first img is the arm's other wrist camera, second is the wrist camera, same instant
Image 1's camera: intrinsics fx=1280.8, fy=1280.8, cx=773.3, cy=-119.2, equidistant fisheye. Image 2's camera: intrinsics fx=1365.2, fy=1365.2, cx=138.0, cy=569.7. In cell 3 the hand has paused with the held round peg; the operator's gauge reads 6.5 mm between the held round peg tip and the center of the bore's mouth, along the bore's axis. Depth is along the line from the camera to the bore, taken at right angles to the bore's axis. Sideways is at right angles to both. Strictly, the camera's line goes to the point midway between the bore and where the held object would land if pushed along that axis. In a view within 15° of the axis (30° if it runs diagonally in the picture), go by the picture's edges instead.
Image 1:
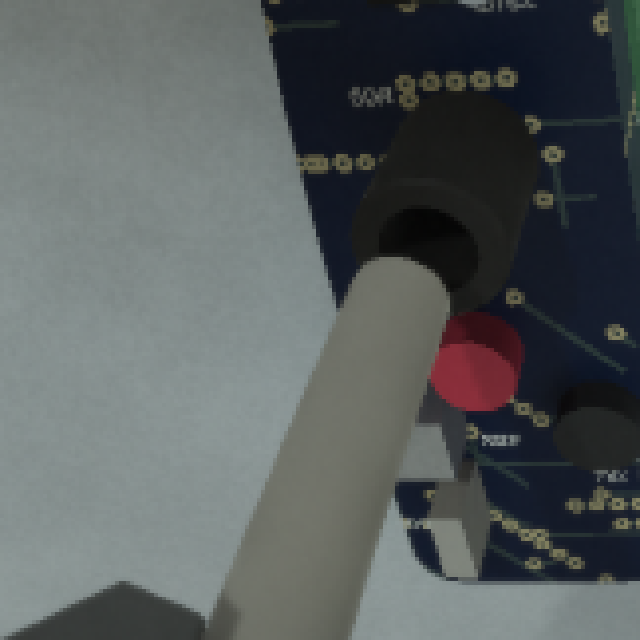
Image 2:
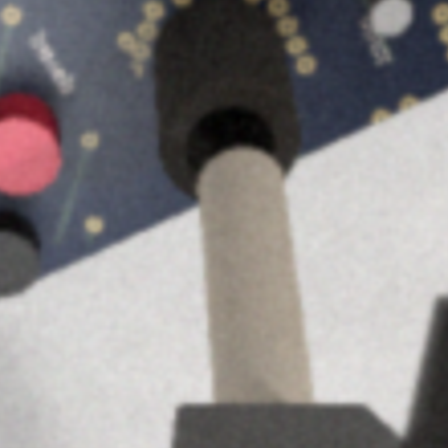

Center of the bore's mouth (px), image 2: (230, 147)
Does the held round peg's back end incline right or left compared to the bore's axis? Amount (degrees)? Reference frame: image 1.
1 degree right
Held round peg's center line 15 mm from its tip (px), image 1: (343, 452)
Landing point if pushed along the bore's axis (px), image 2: (234, 141)
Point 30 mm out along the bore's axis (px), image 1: (307, 562)
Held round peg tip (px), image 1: (400, 298)
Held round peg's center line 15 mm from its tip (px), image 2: (254, 310)
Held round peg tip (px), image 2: (240, 186)
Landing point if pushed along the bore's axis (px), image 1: (422, 245)
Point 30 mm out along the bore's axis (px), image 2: (264, 395)
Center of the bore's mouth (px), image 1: (428, 251)
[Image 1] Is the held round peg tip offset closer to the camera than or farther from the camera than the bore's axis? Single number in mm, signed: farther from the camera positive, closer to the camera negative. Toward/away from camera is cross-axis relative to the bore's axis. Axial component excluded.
0
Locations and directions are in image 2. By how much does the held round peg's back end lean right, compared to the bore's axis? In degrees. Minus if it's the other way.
-1
